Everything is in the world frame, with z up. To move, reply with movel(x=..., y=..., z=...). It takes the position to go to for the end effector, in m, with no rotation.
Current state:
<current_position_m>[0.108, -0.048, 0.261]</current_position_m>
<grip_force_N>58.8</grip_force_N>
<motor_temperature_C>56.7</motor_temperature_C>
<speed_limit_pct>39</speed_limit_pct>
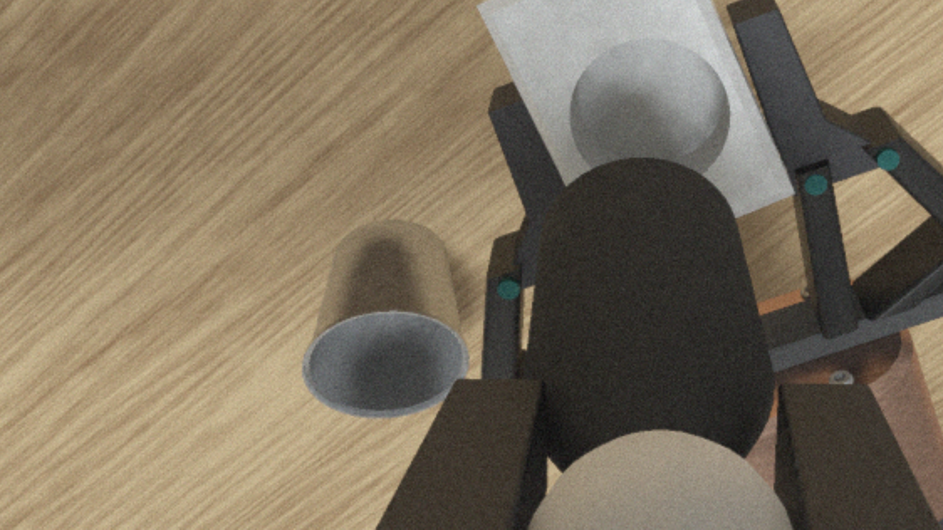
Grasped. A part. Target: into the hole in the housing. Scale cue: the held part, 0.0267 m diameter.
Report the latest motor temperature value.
56.7 C

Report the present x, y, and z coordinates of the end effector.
[0.108, -0.048, 0.261]
